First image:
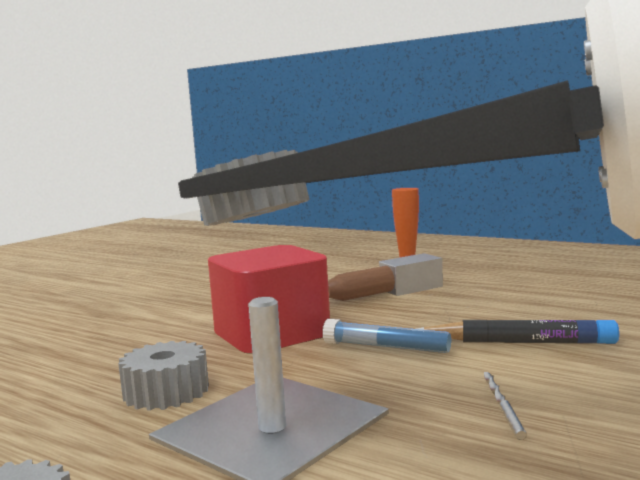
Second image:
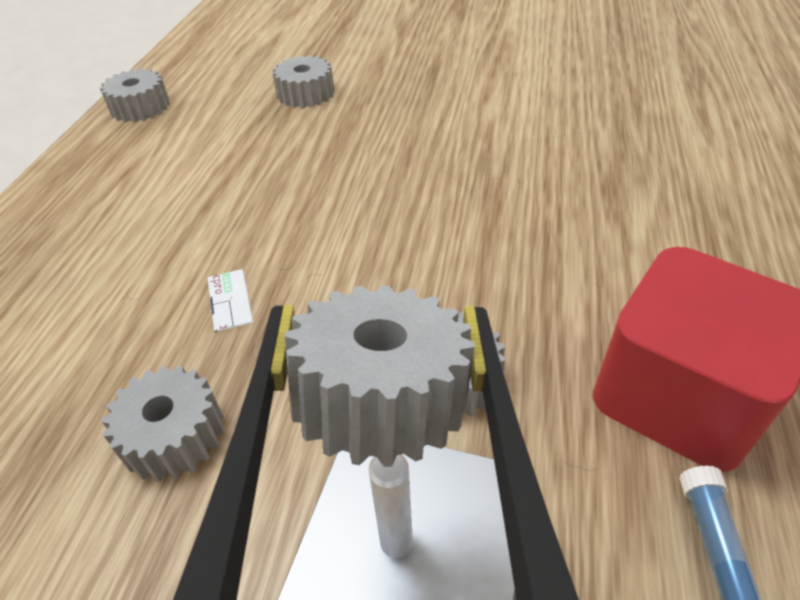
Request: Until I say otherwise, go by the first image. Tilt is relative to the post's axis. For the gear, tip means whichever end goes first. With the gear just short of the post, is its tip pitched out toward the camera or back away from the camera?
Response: Out toward the camera

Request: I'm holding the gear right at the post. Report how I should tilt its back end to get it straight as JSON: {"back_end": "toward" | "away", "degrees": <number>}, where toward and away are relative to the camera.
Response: {"back_end": "toward", "degrees": 11}

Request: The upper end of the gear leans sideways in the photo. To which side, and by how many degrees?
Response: Left, 10°

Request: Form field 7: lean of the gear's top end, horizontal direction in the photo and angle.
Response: Left, 10°

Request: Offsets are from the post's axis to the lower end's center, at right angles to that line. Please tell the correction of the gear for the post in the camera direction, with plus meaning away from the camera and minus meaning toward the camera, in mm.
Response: +0.9 mm

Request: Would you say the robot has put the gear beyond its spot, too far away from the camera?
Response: No

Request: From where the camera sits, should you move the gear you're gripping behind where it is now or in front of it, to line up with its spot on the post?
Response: Behind
